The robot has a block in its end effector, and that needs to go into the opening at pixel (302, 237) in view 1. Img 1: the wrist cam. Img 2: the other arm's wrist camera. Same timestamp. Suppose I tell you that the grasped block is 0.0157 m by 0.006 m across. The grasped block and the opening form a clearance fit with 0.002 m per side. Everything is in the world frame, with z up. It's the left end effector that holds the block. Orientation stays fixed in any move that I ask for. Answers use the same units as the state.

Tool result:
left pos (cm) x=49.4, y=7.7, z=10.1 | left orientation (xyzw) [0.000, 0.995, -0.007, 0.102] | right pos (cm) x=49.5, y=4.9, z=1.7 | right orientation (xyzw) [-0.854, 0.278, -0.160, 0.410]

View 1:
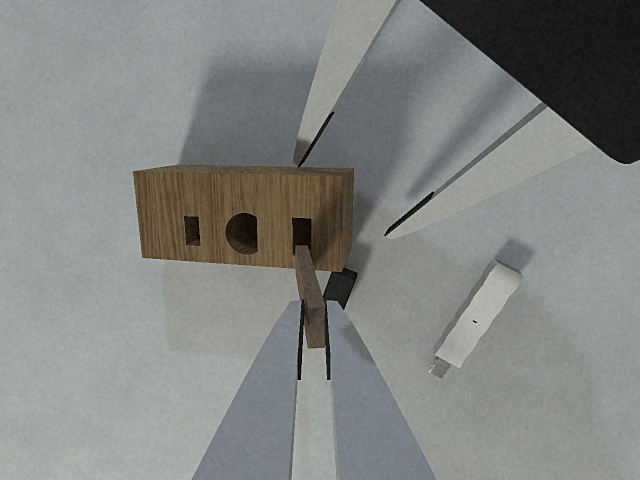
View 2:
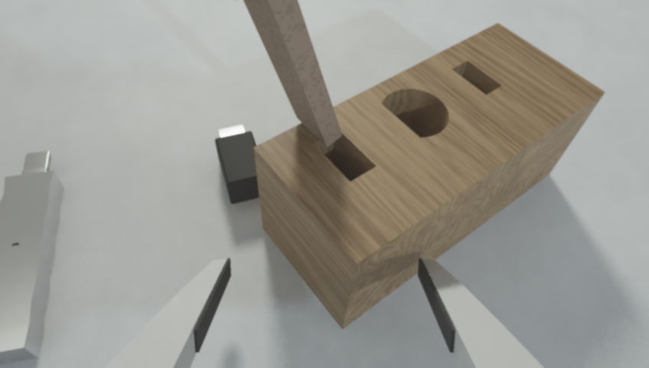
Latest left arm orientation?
[0.000, 0.995, -0.007, 0.102]
